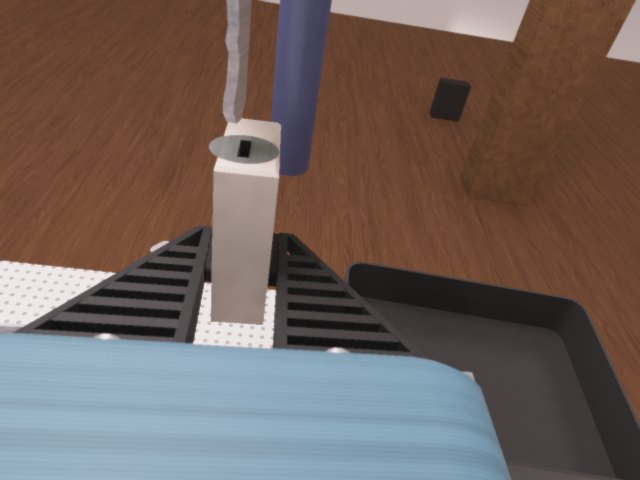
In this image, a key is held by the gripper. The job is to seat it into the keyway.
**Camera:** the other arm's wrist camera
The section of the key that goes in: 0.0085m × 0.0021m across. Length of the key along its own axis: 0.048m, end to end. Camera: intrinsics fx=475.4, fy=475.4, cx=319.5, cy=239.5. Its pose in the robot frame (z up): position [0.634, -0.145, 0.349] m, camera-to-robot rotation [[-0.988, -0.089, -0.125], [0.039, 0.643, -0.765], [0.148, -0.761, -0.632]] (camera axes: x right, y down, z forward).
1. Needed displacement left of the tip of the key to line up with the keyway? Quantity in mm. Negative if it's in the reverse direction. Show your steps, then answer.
Tip at (233, 120), keyway at (244, 148)
Gap along the axis ≈ 5.7 mm
Pushed straight in, it lands at (232, 147)
Its miss has a component of 11.9 px left
Scale that way ≈ 4.9 px/mm
Offset = 11.9 / 4.9 = 2.4 mm
So: -2.4
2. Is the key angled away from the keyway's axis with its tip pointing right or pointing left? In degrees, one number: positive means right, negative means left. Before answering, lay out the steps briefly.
Tip at (233, 120)
20 mm back along its center line: (238, 12)
If it were straight, that would be at (238, 12)
The difference has a component of 0.0 px left
At about 5.76 px/mm, that's 0.0 / 5.76 = 0.0 mm
Its rear end leans asin(0.0 / 20) = 0° that way
So: 0
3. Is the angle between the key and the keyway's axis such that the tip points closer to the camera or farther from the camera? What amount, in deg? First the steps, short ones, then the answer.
If it were straight, the key would be seen about 69° from end-on
It's seen about 69° from end-on
Its rear end leans 69 - 69 = 0°
So: 0 degrees
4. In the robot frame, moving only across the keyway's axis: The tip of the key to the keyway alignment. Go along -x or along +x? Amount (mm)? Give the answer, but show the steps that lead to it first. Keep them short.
Move right ≈ 2.4 mm, along [-1.00, -0.07, -0.01]
Move farther from the camera ≈ -0.2 mm, along [0.07, -0.99, -0.10]
x: 2.4 × -1.0 + -0.2 × 0.07 = -2.4 mm
So: -x, 2.4 mm
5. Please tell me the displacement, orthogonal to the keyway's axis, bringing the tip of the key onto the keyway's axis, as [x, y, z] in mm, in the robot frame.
[-2.4, 0.0, 0.0]
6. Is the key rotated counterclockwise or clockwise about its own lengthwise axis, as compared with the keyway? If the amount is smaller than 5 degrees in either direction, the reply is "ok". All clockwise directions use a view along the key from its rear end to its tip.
Clockwise
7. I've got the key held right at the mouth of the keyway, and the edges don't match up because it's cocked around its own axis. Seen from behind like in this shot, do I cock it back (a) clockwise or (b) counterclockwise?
b
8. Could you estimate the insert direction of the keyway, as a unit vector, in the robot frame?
[0.00, 0.10, -0.99]
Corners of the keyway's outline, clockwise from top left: (240, 139), (251, 141), (249, 158), (236, 157)
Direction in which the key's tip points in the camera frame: [-0.14, 0.82, 0.55]
